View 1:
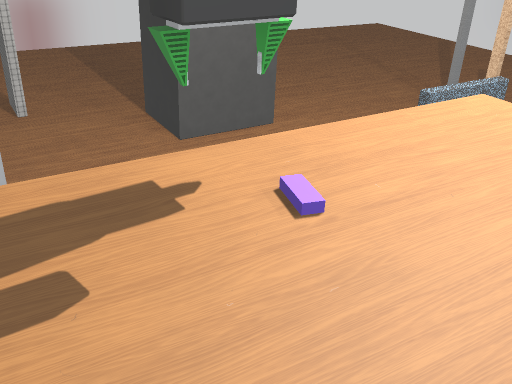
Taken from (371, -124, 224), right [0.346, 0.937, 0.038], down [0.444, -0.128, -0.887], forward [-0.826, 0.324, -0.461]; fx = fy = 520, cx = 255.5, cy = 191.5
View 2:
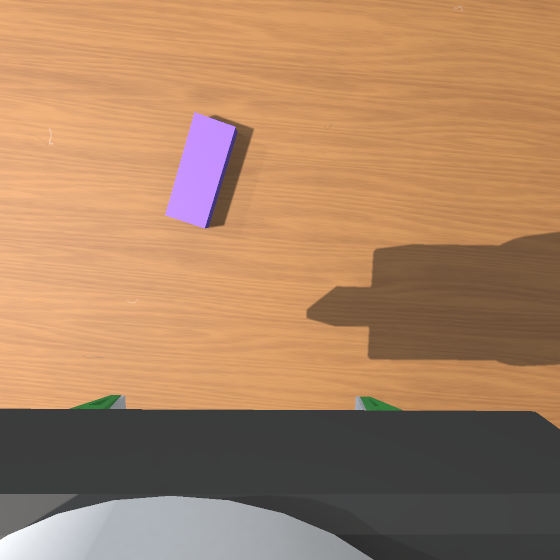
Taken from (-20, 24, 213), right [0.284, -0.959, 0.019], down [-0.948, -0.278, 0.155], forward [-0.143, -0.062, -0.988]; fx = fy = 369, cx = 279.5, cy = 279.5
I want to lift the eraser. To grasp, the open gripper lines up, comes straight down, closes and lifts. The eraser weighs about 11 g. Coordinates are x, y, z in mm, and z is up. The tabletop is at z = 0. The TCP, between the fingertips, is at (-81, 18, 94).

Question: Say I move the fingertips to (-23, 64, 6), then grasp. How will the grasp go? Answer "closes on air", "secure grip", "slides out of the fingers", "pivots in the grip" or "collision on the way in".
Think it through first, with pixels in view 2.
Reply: Open fingertips: (130, 206) and (273, 208)
Their height above the table: 6 mm
Way in: clear.
The fingers overlap it by 6 mm from their tips.
Width at the pads: 22 mm
Once gripped, the pads press on it about 10° from head-on.
Weight: about 11 g
Center of mass: (201, 173), 19 mm horizontally from the middle of where it's gripped
The pads can hold that.
Answer: secure grip
